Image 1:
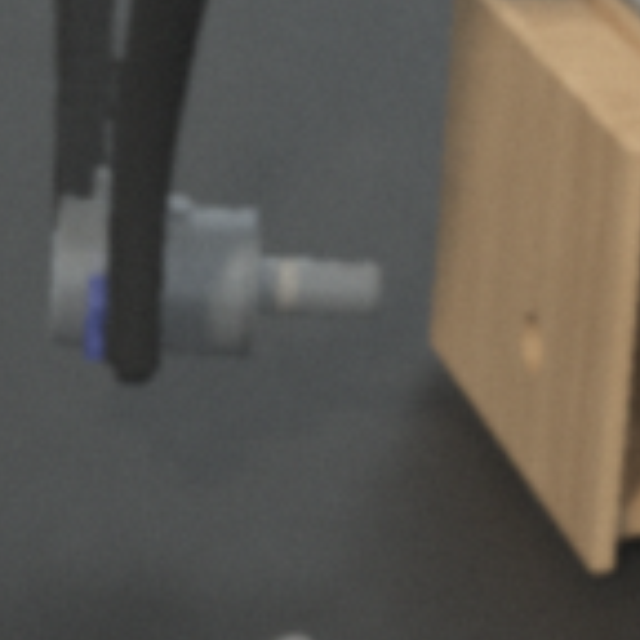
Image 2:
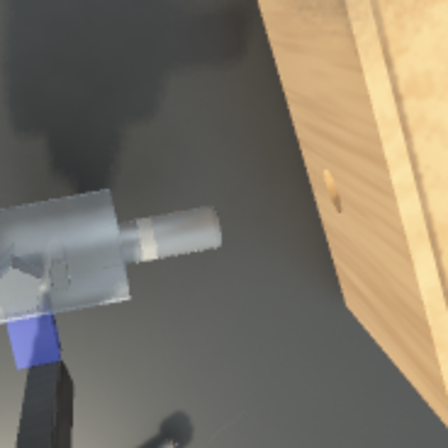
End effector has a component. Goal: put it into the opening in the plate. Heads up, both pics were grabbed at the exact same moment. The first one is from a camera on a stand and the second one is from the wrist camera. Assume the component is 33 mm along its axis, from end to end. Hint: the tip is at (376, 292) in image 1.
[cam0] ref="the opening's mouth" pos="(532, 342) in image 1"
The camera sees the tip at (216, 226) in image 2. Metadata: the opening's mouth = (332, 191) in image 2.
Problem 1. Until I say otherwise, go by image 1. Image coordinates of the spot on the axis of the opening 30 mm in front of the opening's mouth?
(258, 358)

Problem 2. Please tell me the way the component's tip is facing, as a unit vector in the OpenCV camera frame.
[0.98, 0.07, 0.19]

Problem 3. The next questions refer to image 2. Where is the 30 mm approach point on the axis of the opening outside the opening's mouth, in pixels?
(129, 261)

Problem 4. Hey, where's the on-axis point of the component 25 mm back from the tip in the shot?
(34, 260)

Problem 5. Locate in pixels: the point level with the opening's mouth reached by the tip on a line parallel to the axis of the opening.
(339, 183)

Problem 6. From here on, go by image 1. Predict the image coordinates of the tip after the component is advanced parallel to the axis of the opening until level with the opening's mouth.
(529, 285)

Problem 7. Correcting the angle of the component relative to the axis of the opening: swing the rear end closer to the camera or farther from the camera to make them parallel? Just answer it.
Closer

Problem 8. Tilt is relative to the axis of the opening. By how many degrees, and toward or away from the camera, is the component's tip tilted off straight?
8 degrees, toward the camera.

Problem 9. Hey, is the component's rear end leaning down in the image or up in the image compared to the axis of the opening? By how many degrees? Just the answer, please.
Up, 7°

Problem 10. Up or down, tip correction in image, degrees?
Up 7°

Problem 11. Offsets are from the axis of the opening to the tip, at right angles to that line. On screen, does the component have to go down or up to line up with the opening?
Down

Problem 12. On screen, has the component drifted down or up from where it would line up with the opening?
Up
